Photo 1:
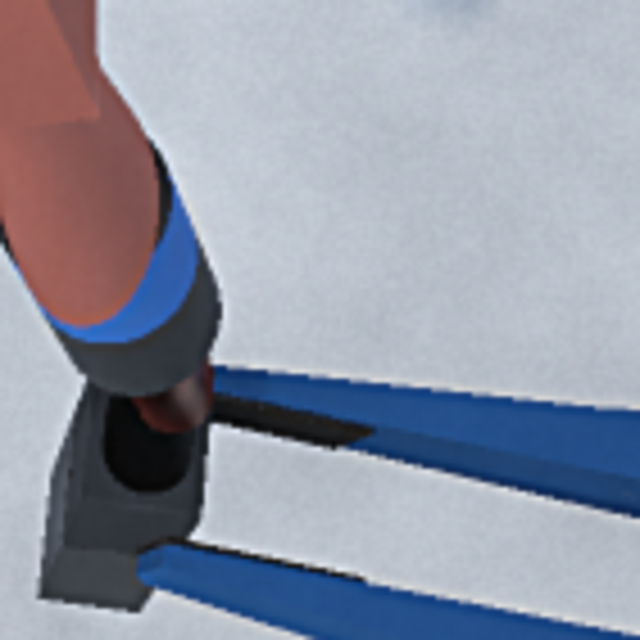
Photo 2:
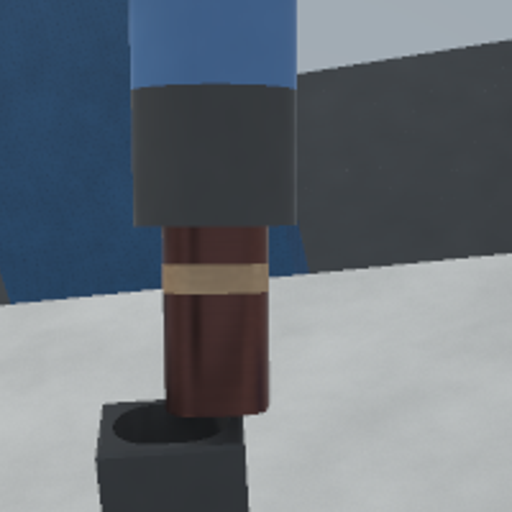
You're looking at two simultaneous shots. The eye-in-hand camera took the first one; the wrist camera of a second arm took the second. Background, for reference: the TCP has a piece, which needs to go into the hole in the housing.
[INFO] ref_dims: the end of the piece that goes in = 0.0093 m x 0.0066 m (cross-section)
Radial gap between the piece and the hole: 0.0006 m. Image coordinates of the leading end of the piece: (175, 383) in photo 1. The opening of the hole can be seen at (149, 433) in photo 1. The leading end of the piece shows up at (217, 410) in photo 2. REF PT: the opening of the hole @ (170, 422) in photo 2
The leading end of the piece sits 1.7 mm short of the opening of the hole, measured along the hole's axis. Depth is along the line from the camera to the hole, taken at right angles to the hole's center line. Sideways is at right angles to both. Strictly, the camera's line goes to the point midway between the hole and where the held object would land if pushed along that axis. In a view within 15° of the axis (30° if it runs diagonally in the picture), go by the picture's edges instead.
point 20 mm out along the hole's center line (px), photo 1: (180, 370)
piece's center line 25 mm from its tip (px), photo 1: (117, 269)
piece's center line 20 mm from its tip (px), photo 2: (214, 180)
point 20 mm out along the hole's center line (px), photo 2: (151, 209)
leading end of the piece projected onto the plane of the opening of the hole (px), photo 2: (218, 428)
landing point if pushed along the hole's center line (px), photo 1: (172, 388)
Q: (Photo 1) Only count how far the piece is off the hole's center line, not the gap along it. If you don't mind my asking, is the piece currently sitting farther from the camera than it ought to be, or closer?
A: farther
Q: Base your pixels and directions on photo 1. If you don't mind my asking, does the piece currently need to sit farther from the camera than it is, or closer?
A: closer
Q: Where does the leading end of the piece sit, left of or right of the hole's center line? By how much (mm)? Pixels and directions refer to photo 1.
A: right, 0.1 mm
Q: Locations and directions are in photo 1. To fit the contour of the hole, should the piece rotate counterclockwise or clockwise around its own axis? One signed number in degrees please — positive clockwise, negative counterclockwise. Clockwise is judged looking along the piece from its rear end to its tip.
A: 7.8
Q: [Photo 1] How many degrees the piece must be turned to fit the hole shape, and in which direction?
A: 7.8° clockwise
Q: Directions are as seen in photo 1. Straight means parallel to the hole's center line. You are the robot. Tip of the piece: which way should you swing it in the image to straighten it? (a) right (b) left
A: b
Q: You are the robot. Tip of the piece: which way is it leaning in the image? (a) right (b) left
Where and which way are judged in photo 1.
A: a
